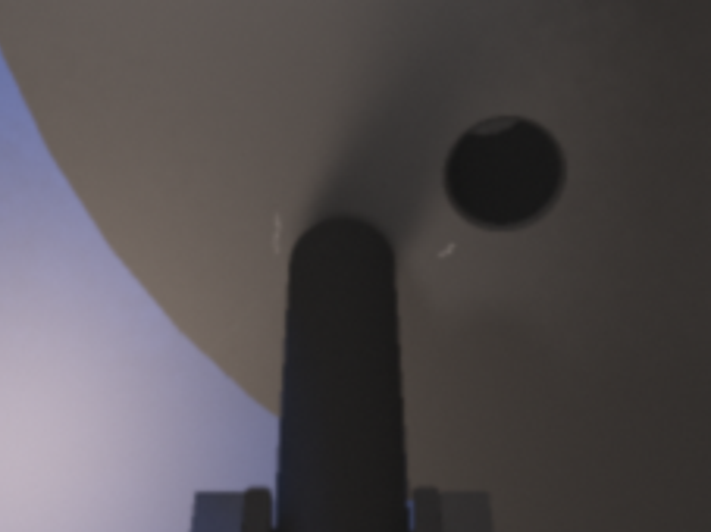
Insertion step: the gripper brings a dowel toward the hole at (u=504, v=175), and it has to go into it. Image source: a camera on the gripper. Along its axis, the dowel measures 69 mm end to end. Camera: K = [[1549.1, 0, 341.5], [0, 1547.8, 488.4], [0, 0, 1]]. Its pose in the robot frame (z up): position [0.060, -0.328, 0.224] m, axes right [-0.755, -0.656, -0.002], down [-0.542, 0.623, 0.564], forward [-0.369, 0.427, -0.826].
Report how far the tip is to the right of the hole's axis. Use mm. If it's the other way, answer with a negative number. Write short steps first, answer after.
Tip at [342, 266], hole at [504, 175]
Gap along the axis ≈ 1.3 mm
Pushed straight in, it lands at [342, 261]
Its miss has a component of 170.4 px left
Scale that way ≈ 8.95 px/mm
Offset = 170.4 / 8.95 = 19.0 mm
So: -19.0
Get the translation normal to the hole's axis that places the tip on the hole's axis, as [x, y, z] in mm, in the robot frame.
[-6.6, -19.7, 0.0]
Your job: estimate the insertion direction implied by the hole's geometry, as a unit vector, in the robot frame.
[0.00, 0.00, -1.00]
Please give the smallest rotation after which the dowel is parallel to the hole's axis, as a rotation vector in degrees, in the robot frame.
[2, 2, 0]
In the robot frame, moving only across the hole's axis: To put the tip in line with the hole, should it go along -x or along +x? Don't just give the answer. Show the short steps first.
Move right ≈ 19.0 mm, along [-0.67, -0.74, 0.00]
Move to the far side ≈ -8.3 mm, along [-0.74, 0.67, 0.00]
x: 19.0 × -0.67 + -8.3 × -0.74 = -6.6 mm
So: -x
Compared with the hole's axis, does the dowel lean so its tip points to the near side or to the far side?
near side
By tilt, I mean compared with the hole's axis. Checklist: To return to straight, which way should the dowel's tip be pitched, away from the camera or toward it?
The tip should be pitched 2° away from the camera.
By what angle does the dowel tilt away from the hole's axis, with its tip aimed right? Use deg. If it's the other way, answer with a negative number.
0
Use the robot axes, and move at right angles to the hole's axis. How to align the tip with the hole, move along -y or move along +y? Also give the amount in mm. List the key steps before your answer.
Move right ≈ 19.0 mm, along [-0.67, -0.74, 0.00]
Move to the far side ≈ -8.3 mm, along [-0.74, 0.67, 0.00]
y: 19.0 × -0.74 + -8.3 × 0.67 = -19.6 mm
So: -y, 19.6 mm
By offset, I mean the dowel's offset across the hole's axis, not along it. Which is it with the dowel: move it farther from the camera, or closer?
Move it closer to the camera, 8.3 mm.
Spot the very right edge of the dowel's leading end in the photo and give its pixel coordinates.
[395, 261]
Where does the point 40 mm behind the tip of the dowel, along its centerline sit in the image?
[342, 474]
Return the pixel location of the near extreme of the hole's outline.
[501, 121]
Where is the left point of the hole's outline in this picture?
[448, 181]
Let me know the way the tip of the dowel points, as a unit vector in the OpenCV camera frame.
[0.00, -0.60, 0.80]
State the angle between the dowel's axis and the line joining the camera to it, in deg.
28 deg
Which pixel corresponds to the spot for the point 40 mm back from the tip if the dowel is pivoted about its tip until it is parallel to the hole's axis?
[341, 460]
